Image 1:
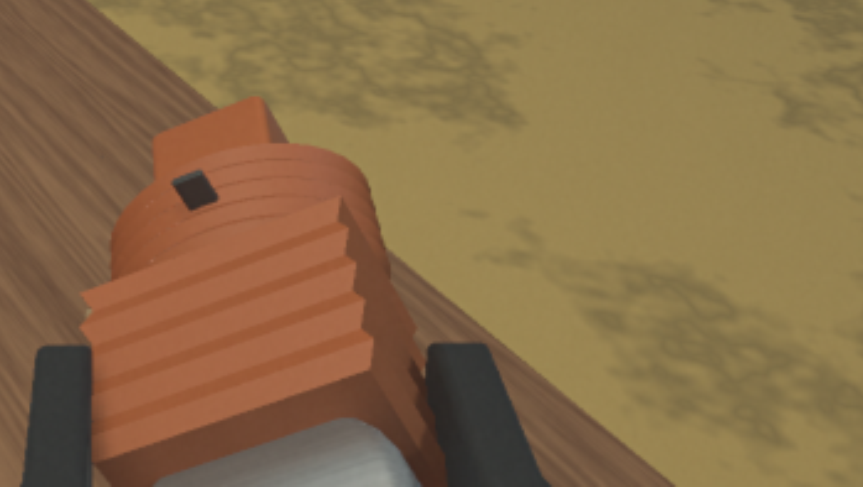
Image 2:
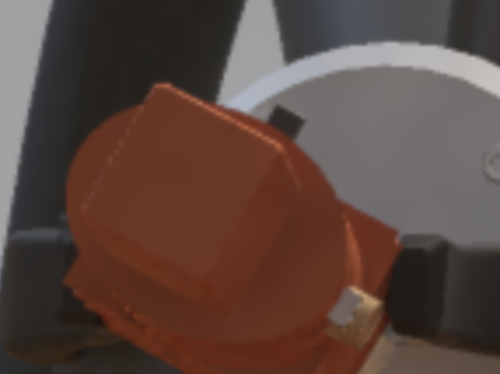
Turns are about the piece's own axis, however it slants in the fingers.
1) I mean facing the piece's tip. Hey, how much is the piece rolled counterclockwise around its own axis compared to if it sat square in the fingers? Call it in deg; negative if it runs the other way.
-25.9

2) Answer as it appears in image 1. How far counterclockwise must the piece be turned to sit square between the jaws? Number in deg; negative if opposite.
-25.9

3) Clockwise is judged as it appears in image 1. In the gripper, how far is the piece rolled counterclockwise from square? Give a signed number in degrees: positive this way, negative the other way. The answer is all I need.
+25.9
